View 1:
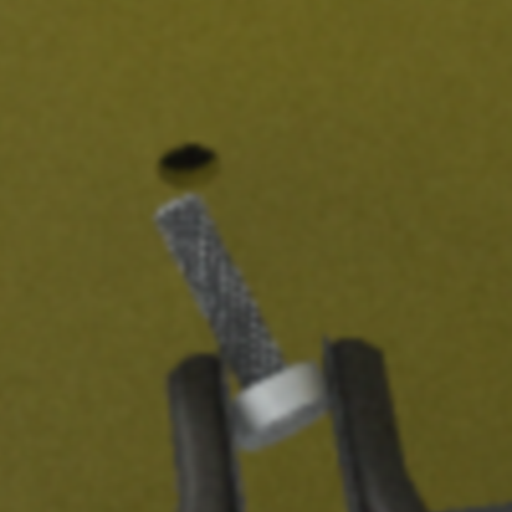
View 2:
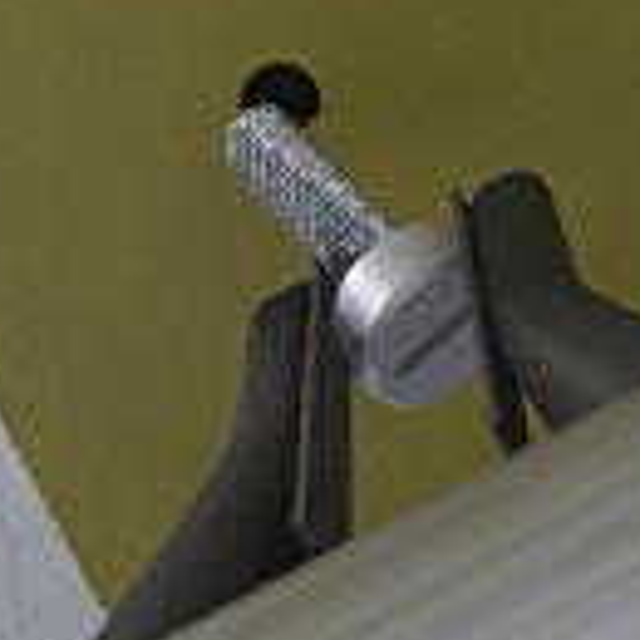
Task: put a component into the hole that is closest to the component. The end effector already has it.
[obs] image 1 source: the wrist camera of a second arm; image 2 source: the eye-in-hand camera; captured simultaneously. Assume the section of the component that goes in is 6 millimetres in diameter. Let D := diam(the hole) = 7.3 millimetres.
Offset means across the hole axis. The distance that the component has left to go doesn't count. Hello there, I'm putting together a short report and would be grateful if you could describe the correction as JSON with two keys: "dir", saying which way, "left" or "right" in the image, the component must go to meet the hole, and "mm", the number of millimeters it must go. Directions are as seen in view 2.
{"dir": "right", "mm": 1.5}
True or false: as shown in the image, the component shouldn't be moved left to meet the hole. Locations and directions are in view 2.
True
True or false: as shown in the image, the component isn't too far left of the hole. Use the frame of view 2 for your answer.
False
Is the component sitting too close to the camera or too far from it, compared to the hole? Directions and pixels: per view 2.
Too far
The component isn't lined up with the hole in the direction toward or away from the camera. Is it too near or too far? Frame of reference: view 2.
Too far
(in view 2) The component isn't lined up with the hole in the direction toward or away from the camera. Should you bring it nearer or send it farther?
Nearer
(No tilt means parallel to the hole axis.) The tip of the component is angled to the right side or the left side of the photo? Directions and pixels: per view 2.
It is angled to the left side.
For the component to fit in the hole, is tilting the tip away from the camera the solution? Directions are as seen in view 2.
Yes
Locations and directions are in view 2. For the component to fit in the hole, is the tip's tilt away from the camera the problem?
No
